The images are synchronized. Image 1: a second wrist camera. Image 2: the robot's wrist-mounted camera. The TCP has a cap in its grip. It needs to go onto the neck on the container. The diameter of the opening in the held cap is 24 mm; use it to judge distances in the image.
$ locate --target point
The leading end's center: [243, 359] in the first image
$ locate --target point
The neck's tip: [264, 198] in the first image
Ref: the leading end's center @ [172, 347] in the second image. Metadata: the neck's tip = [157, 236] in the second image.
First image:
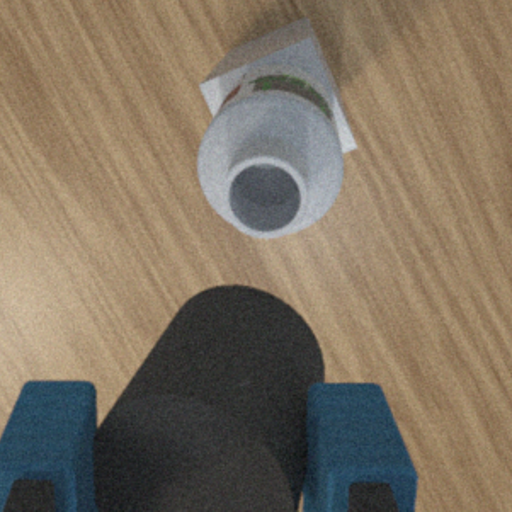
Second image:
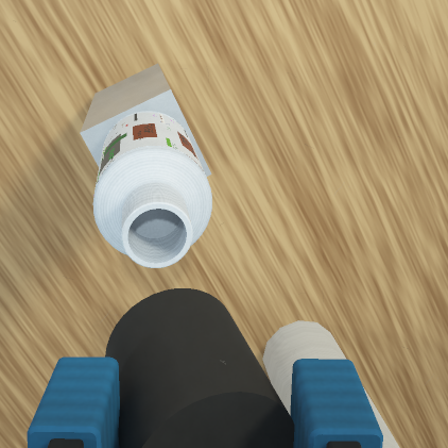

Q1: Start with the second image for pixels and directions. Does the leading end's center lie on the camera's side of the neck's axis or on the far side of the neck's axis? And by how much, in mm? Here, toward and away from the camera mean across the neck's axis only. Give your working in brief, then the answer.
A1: The second image: leading end at [172, 347], neck at [157, 236]
The first image: leading end at [243, 359], neck at [264, 198]
Let g be the gap along the axis, d the offset away from the second image's camera, and s the offset to the right in the second image
s ≈ 0.3 mm
In the second image it looks 22.1 mm out along the axis: 0.42 g + 0.91 d = 22.1
In the first image it looks 26.5 mm out along the axis: 0.35 g - 0.91 d + 0.2 s = 26.5
Solving: g = 63.0 mm, d = -4.8 mm
=> 4.8 mm to the camera's side
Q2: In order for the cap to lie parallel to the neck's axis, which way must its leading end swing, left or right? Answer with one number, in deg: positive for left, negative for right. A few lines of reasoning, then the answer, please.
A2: Leading end at [172, 347]
20 mm back along its center line: [199, 423]
If it were straight, that would be at [181, 424]
The difference has a component of 18.5 px right
At about 6.11 px/mm, that's 18.5 / 6.11 = 3.0 mm
Its rear end leans asin(3.0 / 20) = 9° that way, so its leading end points left
=> -9
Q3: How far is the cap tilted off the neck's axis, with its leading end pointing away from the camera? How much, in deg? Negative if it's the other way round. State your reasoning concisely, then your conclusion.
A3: Leading end at [172, 347]
20 mm back along its center line: [199, 423]
If it were straight, that would be at [181, 424]
The difference has a component of 2.7 px away from the camera
At about 5.07 px/mm, that's 2.7 / 5.07 = 0.5 mm
Its rear end leans asin(0.5 / 20) = 1° that way, so its leading end points towards the camera
=> -1
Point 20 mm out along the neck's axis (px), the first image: [259, 228]
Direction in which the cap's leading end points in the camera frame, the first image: [0.30, -0.19, 0.94]
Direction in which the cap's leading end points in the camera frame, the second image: [-0.29, -0.23, 0.93]
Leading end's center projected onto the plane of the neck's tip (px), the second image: [156, 222]
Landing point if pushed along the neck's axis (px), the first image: [264, 215]
